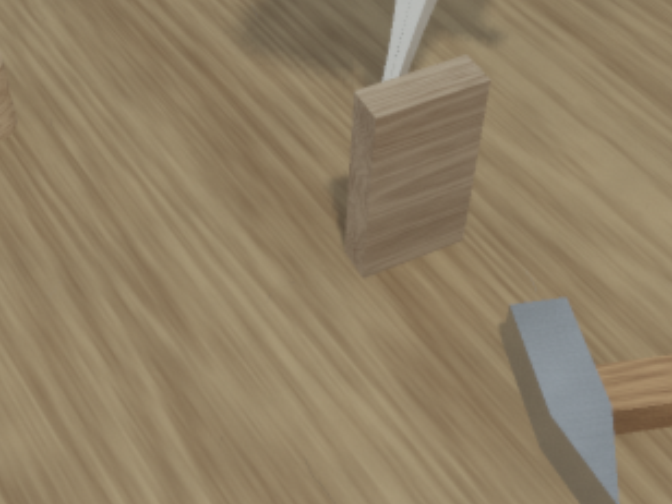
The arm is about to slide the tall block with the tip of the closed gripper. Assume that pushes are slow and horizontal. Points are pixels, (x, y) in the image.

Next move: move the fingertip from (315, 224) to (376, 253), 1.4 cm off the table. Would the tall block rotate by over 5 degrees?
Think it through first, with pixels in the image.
In the image, it goes mostly right.
The center of mass is at (412, 171). Projected to the push's height, it's at (406, 226).
The push's line passes below the center of mass.
Pushing right, below the center of mass, turns it counterclockwise.
Answer: Yes
